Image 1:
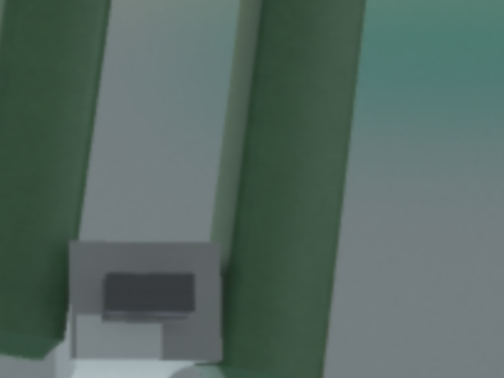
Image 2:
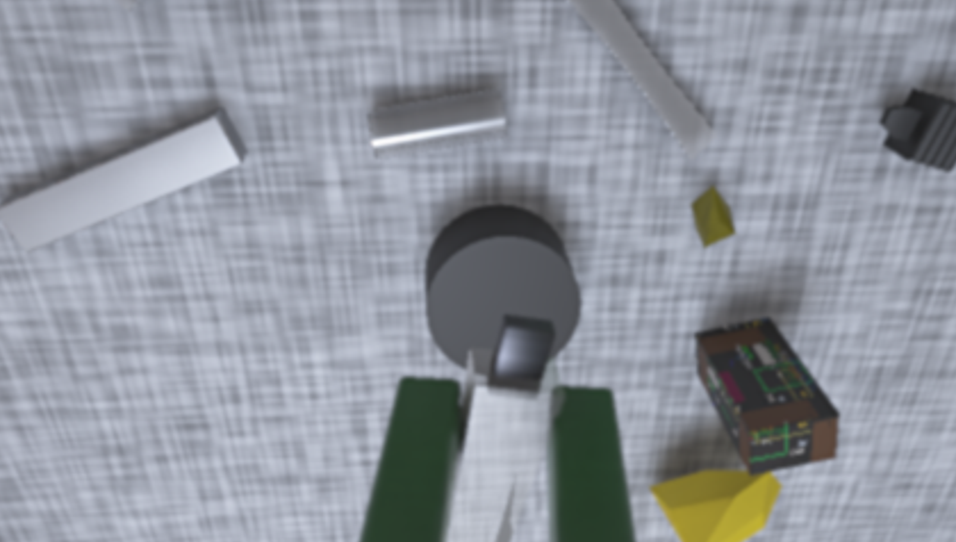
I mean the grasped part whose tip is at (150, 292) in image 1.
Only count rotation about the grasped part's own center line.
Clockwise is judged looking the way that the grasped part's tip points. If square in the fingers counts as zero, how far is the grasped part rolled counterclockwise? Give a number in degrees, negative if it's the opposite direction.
-8

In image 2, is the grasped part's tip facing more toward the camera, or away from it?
Toward
